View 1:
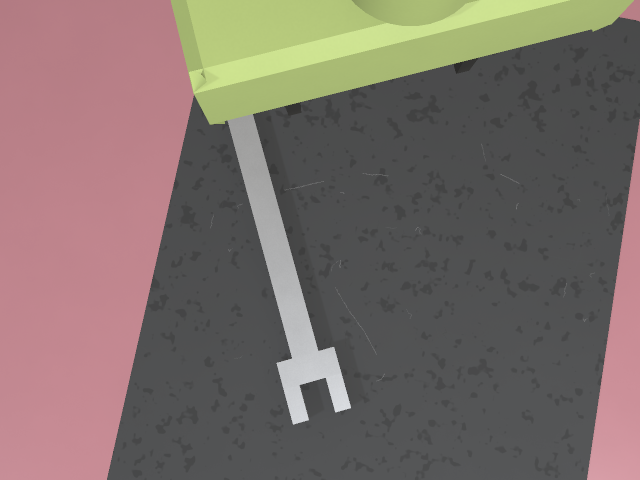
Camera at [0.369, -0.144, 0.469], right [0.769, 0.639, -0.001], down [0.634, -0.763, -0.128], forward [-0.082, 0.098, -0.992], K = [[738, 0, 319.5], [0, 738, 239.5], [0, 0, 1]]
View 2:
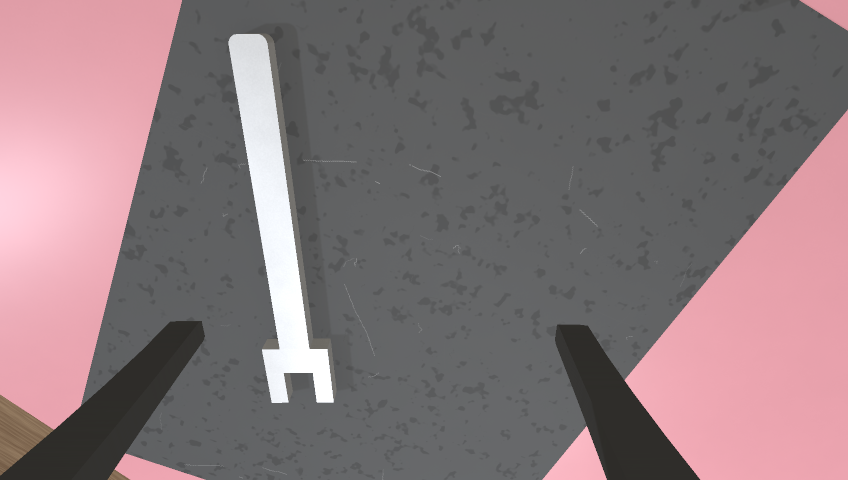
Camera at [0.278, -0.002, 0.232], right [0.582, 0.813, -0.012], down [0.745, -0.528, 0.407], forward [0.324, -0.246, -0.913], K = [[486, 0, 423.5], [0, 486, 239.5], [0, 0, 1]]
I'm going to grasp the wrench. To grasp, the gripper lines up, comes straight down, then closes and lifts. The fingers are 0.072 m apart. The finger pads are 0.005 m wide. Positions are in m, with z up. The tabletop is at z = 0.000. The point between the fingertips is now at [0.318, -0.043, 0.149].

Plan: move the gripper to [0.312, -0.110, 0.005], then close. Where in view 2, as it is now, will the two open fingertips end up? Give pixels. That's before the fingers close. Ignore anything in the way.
[222, 220] and [365, 221]

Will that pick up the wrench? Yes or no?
Yes

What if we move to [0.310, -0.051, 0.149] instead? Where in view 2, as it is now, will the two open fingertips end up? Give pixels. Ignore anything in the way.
[146, 319] and [501, 323]

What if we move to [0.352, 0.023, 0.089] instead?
[518, 188] and [753, 190]

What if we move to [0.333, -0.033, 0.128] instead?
[312, 302] and [603, 305]

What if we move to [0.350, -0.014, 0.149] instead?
[411, 364] and [754, 368]

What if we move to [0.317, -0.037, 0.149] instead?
[220, 309] and [579, 312]

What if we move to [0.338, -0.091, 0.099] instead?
[210, 353] and [424, 356]

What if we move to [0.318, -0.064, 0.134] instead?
[168, 335] and [464, 338]
